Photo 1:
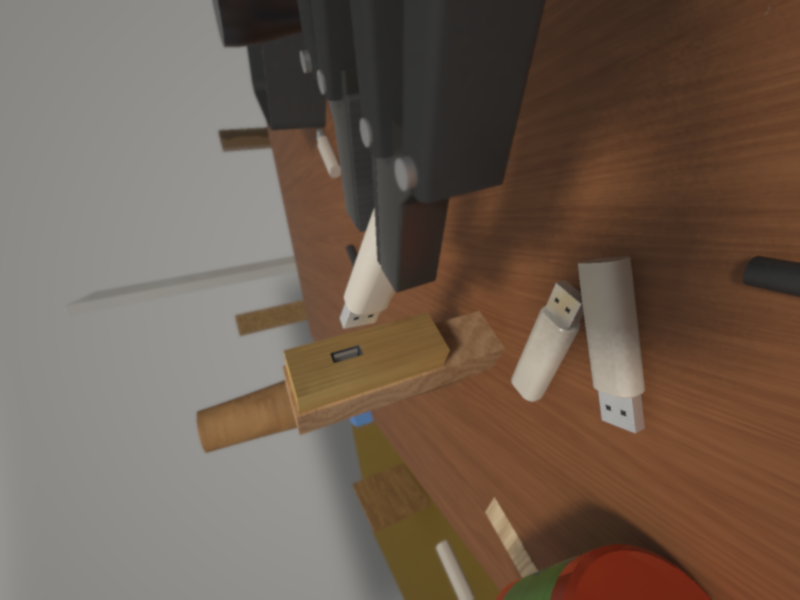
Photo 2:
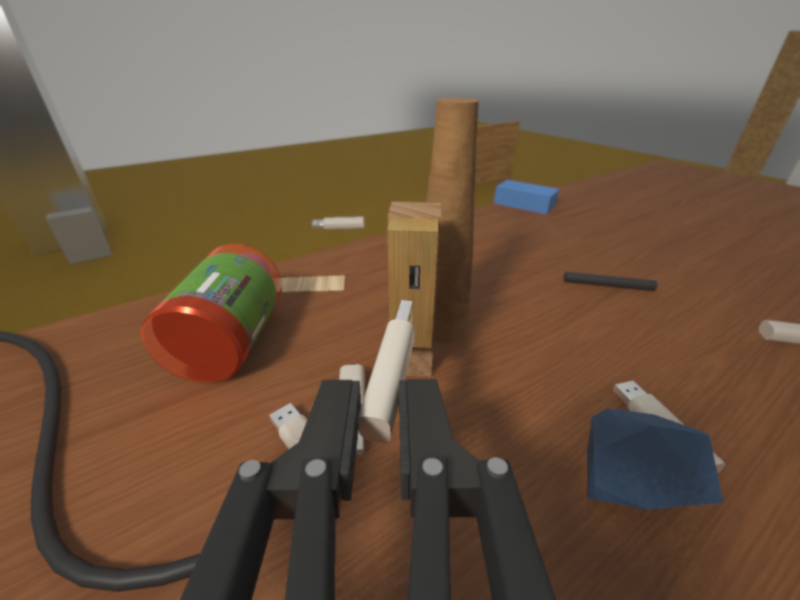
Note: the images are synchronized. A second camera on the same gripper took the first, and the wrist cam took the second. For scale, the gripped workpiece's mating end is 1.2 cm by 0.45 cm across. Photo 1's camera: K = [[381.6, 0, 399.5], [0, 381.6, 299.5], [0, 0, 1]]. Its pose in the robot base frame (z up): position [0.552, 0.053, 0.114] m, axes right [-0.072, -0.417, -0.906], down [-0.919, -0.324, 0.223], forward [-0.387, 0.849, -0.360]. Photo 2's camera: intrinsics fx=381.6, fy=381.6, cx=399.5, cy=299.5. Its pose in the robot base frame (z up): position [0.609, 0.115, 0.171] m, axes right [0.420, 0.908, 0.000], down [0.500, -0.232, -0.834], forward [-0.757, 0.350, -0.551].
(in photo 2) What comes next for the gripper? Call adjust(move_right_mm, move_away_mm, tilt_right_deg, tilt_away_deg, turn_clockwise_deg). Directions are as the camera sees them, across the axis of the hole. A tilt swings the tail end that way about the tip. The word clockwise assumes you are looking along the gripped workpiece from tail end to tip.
adjust(1.7, -2.6, 6, -8, 0)
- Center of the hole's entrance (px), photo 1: [346, 353]
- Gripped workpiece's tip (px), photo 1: [357, 320]
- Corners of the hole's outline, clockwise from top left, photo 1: [329, 353], [359, 344], [363, 354], [333, 363]
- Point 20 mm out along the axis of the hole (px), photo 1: [348, 323]
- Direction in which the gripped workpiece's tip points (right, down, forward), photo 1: [-0.31, 0.57, 0.76]
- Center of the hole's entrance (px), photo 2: [414, 277]
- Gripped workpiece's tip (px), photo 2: [407, 311]
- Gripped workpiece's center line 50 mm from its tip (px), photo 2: [377, 419]
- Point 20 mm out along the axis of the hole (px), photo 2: [412, 302]
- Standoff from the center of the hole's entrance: 2.34 cm
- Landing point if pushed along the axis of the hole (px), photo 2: [410, 282]
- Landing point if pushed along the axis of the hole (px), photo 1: [354, 355]
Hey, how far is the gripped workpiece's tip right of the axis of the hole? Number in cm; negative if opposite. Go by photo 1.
0.30
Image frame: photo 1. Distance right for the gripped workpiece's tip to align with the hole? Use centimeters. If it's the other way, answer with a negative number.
-0.30
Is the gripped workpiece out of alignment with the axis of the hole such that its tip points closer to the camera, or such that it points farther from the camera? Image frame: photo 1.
Farther
